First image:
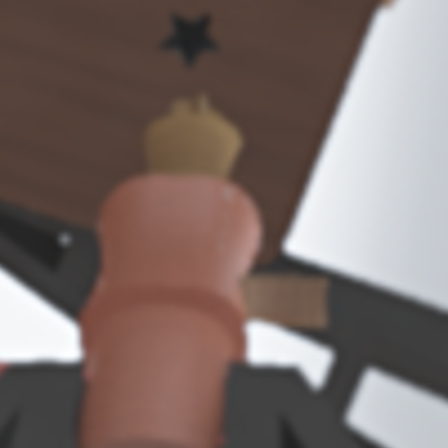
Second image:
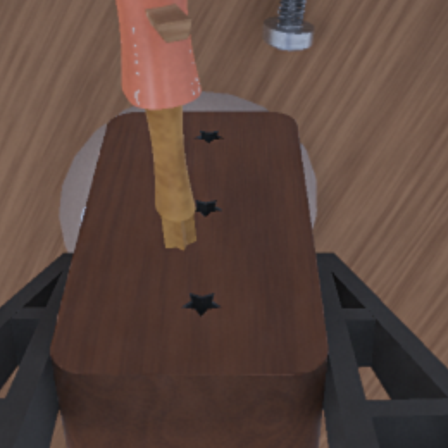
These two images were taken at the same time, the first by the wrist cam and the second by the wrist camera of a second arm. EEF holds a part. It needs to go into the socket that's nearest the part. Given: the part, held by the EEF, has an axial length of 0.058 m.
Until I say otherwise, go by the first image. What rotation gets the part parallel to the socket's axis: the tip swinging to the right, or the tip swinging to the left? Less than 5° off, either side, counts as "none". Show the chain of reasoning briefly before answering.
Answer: Tip at (195, 114)
50 mm back along its center line: (153, 414)
If it were straight, that would be at (176, 369)
The difference has a component of 19.2 px to the left
At about 15.5 px/mm, that's 19.2 / 15.5 = 1.2 mm
Its rear end leans asin(1.2 / 50) = 1° that way, so its tip points to the right
Final answer: none
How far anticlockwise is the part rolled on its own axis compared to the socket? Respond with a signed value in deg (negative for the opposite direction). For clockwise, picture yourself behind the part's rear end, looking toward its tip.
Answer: 19
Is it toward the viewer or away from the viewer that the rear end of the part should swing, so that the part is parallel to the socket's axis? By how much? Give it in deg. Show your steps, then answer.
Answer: If it were straight, the part would be seen about 19° from end-on
It's seen about 23° from end-on
Its rear end leans 23 - 19 = 4° away from the viewer, so its tip points toward the viewer
Final answer: Toward, 4°
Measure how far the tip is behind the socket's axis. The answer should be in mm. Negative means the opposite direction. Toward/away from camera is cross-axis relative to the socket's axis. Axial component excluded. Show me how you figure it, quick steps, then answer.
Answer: The first image: tip at (195, 114), socket at (190, 38)
The second image: tip at (179, 242), socket at (201, 303)
Let g be the gap along the axis, d the offset away from the first image's camera, and s the offset to the right in the first image
s ≈ 1.0 mm
In the first image it looks 6.3 mm out along the axis: 0.3 g + 0.95 d - 0.01 s = 6.3
In the second image it looks 8.1 mm out along the axis: 0.79 g - 0.13 d - 0.6 s = 8.1
Solving: g = 11.5 mm, d = 3.0 mm
Final answer: 3.0
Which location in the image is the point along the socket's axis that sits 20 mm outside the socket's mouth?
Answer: (183, 112)
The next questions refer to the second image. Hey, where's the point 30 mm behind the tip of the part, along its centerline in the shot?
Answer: (153, 28)
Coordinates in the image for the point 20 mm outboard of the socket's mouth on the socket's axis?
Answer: (198, 180)
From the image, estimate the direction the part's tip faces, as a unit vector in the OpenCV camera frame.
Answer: [0.07, 0.83, 0.55]
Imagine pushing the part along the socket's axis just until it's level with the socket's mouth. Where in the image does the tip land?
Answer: (182, 310)
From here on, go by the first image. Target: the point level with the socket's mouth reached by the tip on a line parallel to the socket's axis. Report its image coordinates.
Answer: (199, 71)
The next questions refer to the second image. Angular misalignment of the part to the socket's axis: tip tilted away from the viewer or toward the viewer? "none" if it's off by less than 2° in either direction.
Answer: none
